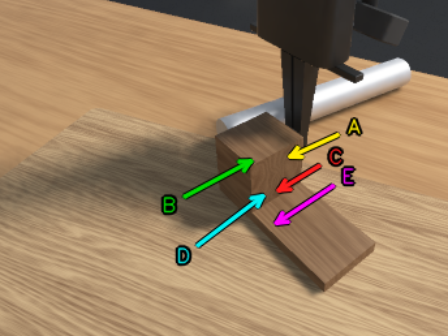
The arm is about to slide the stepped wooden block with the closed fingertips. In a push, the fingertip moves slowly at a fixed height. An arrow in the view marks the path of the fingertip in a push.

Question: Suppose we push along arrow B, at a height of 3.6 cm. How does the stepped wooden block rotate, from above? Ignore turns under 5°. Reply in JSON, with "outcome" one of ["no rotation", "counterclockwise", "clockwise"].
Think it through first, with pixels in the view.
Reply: The push goes from (184, 196) to (250, 161).
In the view, it goes mostly right.
The center of mass is at (270, 178). Projected to the push's height, it's at (270, 165).
The push's line passes above the center of mass.
Pushing right, above the center of mass, turns it clockwise.
Answer: {"outcome": "clockwise"}
